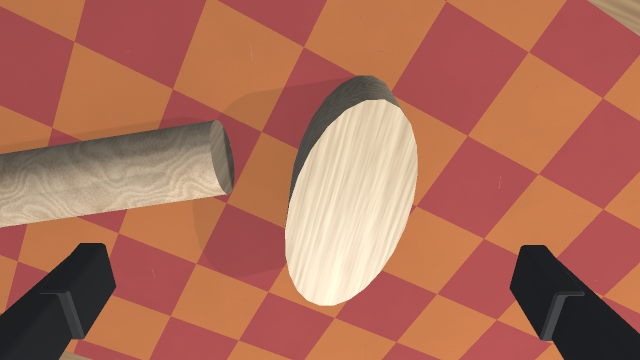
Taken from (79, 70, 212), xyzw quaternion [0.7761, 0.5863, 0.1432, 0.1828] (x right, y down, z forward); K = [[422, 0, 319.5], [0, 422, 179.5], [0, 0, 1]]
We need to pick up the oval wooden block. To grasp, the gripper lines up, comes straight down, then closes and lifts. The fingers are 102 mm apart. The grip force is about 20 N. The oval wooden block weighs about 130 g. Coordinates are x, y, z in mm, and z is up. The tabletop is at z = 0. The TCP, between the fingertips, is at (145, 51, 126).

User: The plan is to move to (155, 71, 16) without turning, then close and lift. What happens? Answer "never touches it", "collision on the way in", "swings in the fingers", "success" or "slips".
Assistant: success

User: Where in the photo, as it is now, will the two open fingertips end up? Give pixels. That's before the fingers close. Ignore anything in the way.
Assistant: (255, 131) and (462, 133)
